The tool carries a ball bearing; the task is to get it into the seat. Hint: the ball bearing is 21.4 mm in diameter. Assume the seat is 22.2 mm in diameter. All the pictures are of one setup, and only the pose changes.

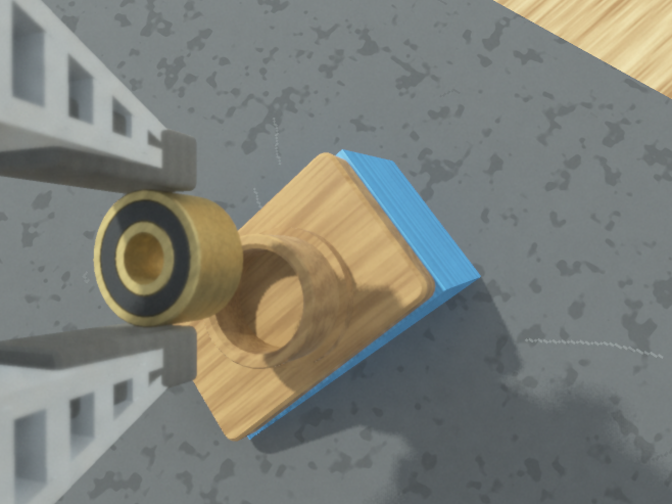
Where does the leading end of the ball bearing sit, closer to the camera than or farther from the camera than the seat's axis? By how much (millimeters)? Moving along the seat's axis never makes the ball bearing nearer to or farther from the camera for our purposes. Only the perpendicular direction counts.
1 mm closer
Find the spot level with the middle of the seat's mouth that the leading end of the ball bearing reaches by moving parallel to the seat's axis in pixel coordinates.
[256, 258]
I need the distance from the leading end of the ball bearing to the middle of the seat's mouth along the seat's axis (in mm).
20

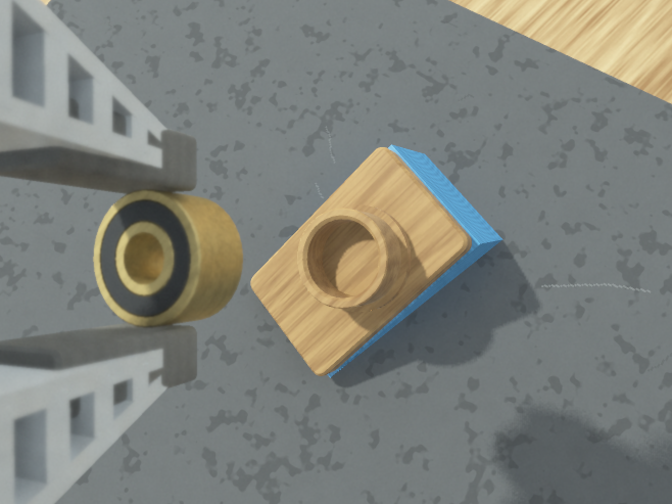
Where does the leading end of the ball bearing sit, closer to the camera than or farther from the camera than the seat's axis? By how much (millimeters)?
0 mm
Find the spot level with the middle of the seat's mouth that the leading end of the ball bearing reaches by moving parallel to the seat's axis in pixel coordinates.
[340, 258]
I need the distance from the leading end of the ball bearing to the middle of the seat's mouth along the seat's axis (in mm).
60

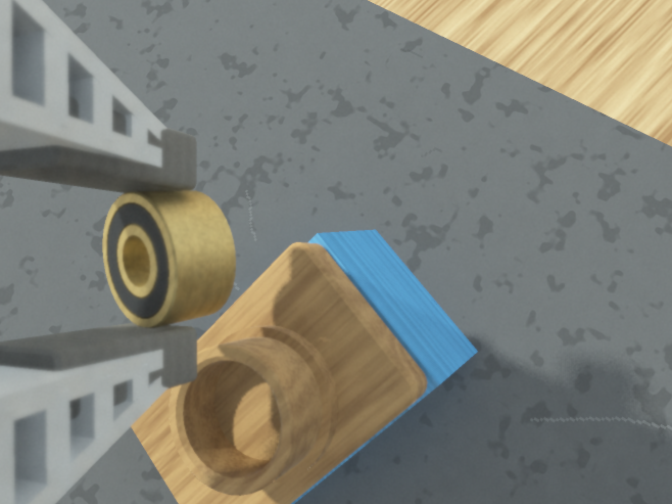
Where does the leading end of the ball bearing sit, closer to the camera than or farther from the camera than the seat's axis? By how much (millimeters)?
8 mm closer
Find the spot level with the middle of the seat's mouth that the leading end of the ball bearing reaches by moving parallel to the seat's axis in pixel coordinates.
[228, 254]
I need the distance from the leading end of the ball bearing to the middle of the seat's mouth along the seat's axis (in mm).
9

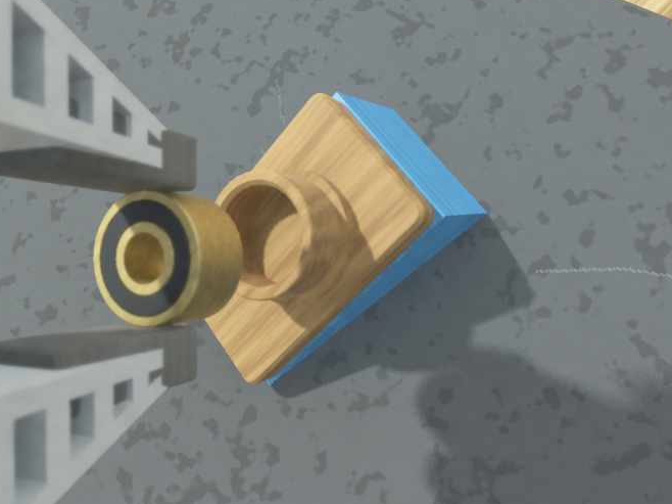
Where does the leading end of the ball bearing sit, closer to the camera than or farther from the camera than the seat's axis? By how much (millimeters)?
4 mm closer
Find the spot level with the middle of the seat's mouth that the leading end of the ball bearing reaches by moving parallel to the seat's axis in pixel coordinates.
[272, 256]
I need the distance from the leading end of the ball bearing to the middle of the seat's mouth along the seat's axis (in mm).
23
